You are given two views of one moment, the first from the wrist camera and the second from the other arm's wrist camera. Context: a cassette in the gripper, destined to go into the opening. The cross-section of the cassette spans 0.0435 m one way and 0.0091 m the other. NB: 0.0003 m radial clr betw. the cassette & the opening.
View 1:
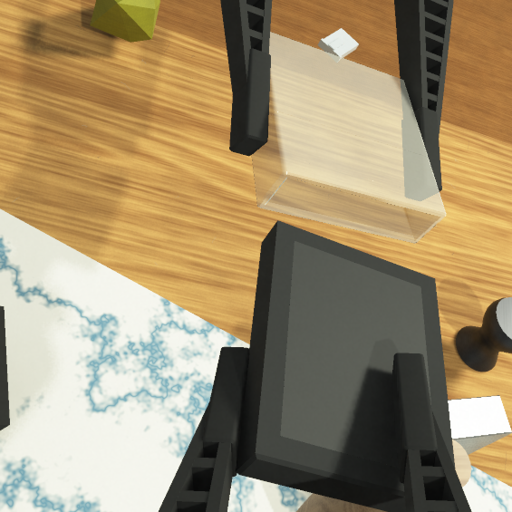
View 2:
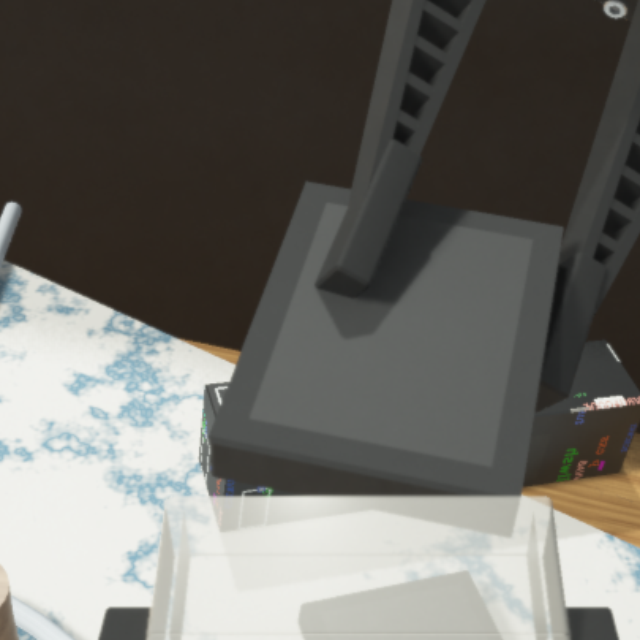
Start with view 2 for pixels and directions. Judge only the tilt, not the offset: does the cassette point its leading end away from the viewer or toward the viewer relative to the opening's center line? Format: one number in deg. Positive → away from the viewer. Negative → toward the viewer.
1
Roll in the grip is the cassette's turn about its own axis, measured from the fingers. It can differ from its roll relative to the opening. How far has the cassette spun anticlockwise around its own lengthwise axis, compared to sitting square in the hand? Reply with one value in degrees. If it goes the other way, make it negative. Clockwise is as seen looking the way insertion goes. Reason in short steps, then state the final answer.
Across its leading end, its midline runs from [213, 460] to [510, 521]
Square in the fingers, that would run from [226, 421] to [486, 556]
So it's rolled about 27° clockwise
Final answer: -27
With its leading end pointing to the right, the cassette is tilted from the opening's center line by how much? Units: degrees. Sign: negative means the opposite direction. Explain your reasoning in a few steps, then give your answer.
Leading end at [359, 490]
50 mm back along its center line: [424, 250]
If it were straight, that would be at [359, 248]
The difference has a component of 64.2 px to the right
At about 6.03 px/mm, that's 64.2 / 6.03 = 10.6 mm
Its rear end leans asin(10.6 / 50) = 12° that way, so its leading end points to the left
Final answer: -12
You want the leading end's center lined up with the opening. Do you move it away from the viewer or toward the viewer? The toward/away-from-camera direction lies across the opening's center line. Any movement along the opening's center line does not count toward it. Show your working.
View 2: leading end at [359, 490], opening at [358, 527]
View 1: leading end at [350, 258], opening at [355, 211]
Let g be the gap along the axis, d the offset away from view 2's camera, and s the offset to the right in view 2
s ≈ 0.2 mm
In view 2 it looks 5.1 mm out along the axis: 0.81 g - 0.58 d = 5.1
In view 1 it looks 11.0 mm out along the axis: 0.82 g + 0.44 d - 0.37 s = 11.0
Solving: g = 10.4 mm, d = 5.8 mm
Final answer: toward
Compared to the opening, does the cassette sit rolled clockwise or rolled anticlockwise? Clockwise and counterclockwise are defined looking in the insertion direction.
anticlockwise
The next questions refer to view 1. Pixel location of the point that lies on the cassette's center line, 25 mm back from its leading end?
[350, 346]
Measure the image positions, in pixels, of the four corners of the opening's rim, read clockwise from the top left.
[288, 180], [436, 218], [414, 238], [268, 204]
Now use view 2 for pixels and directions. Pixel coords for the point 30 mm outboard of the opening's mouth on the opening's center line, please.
[358, 358]
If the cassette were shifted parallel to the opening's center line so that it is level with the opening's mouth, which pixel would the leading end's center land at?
[360, 553]
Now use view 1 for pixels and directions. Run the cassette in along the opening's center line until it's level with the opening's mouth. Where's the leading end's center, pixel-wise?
[343, 224]
